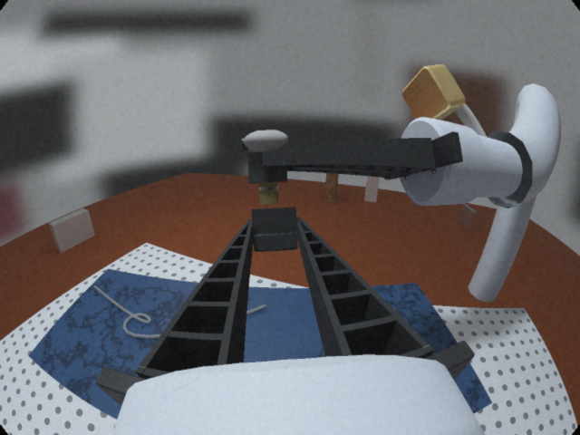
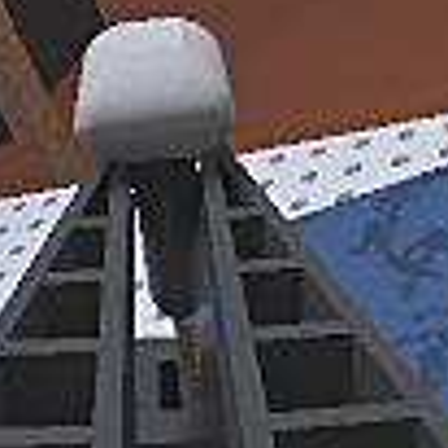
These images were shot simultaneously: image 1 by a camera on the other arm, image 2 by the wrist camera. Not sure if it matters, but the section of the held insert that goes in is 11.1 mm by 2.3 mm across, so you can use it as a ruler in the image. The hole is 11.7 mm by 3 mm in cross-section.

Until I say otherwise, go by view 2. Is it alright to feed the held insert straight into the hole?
No. Swing the held insert's tail end 4° right, pivoting on its tip. Shift the held insert 2.8 mm left and 2.5 mm toward the camera. Then slide it straight in.
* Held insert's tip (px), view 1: [269, 203]
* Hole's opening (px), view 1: [273, 208]
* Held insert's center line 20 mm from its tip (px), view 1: [267, 170]
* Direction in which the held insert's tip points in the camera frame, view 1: [0.05, 0.99, 0.10]
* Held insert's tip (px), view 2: [188, 355]
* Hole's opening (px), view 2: [169, 385]
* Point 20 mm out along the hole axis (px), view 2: [160, 250]
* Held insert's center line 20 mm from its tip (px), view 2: [170, 221]
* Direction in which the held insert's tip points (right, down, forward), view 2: [0.09, 0.93, 0.35]
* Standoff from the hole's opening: 2.8 mm
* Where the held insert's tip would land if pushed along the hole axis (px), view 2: [189, 373]
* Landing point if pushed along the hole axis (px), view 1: [269, 208]
